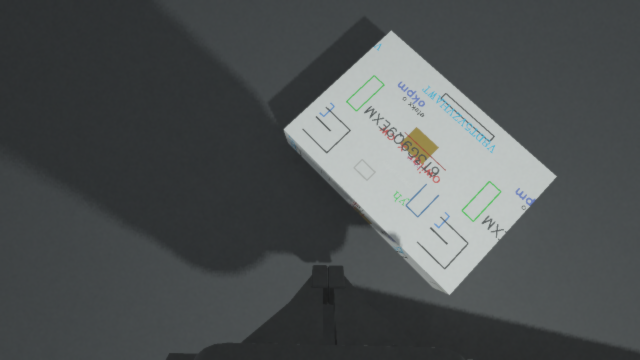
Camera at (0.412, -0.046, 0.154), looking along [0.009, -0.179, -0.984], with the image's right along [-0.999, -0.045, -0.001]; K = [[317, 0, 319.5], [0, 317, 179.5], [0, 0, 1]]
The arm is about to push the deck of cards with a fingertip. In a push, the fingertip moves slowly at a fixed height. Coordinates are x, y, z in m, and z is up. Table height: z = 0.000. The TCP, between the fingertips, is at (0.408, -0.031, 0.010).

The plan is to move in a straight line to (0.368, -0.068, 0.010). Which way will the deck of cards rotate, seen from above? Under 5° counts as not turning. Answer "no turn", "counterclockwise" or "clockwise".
counterclockwise
